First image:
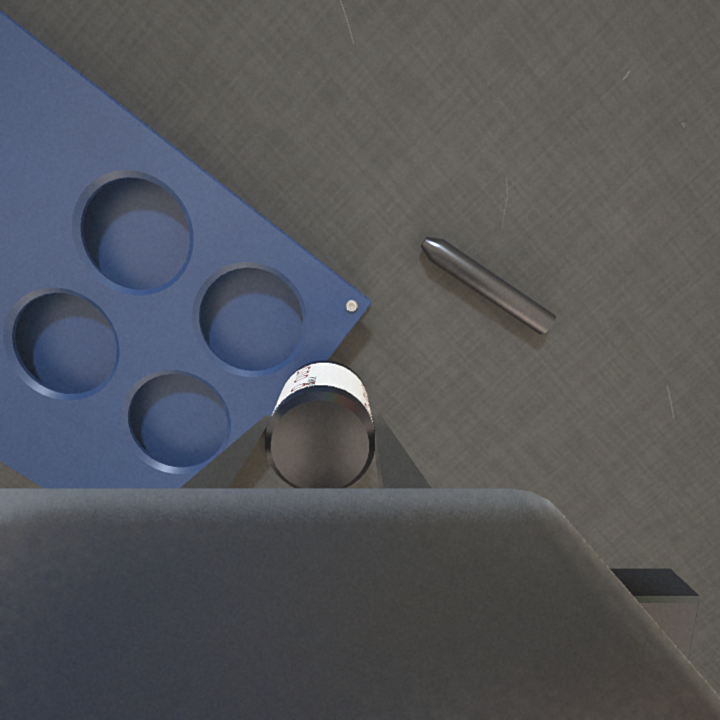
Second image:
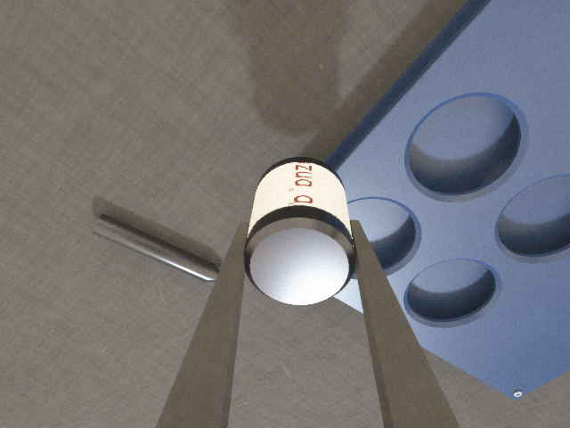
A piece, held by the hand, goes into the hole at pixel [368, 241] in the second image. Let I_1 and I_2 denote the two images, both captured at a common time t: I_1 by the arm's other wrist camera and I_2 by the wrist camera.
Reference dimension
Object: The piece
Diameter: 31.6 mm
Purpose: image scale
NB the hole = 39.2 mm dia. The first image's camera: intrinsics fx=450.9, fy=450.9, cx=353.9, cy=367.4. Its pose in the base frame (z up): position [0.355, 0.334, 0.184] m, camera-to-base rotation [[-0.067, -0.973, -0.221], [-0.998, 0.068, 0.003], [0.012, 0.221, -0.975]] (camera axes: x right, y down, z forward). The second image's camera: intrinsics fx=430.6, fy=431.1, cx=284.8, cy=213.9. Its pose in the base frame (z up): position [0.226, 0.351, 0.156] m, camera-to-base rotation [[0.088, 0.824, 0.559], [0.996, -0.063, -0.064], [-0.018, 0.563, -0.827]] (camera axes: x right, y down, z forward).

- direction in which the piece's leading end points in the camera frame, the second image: [0.04, -0.54, 0.84]
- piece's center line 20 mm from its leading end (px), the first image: (322,419)

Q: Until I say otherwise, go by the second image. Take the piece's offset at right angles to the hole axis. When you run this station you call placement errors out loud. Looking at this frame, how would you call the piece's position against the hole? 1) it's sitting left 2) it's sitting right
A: 1

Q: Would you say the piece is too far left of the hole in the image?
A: Yes
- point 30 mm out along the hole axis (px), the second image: (380,293)
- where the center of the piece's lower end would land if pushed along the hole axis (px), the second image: (300,181)
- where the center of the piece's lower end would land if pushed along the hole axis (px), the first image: (326,393)

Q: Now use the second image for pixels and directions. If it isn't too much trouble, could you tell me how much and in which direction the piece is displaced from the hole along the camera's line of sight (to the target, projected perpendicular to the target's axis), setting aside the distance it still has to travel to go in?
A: 32.5 mm toward the camera
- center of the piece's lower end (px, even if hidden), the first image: (324,400)
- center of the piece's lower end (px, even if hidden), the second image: (300,194)

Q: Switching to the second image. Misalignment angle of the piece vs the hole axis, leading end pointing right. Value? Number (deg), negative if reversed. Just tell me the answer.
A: +0.9
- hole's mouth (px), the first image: (250,321)
